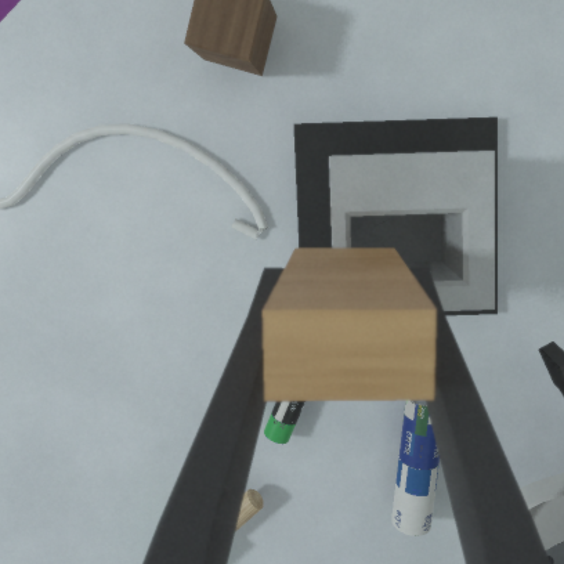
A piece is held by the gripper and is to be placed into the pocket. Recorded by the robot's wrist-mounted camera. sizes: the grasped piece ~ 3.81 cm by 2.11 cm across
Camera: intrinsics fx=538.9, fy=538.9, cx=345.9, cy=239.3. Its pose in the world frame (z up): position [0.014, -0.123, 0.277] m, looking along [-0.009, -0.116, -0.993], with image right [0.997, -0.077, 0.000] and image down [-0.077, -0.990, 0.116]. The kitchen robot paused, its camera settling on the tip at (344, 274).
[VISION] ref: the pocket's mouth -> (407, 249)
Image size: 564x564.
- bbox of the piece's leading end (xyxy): [294, 247, 394, 301]
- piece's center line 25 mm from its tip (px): (345, 289)
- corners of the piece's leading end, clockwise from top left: (294, 248), (394, 247), (393, 301), (295, 301)
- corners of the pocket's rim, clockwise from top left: (350, 216), (463, 213), (464, 281), (352, 284)
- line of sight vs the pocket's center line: 10 degrees
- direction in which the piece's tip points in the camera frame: [-0.02, -0.14, 0.99]
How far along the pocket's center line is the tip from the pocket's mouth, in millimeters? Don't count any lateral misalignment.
Hard to tell when looking along the axis: roughly 0 to 14 mm. A side view would help.
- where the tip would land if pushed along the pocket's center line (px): (344, 273)
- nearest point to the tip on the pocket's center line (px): (408, 250)
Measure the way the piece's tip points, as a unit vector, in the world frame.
[-0.01, 0.02, -1.00]
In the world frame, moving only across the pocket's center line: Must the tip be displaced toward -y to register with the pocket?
no
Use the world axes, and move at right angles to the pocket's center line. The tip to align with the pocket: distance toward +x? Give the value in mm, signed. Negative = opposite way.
+25.1
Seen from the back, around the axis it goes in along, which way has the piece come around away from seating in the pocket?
Clockwise
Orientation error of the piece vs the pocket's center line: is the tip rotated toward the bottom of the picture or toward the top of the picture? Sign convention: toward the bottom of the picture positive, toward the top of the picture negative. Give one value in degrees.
-1
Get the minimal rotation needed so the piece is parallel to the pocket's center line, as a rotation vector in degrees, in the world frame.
[-1, -1, 0]
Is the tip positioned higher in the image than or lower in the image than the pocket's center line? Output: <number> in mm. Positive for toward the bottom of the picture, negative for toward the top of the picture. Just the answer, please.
+9.7
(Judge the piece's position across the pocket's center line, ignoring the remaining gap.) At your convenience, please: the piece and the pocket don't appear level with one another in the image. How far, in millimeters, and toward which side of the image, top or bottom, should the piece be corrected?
Toward the top, 9.7 mm
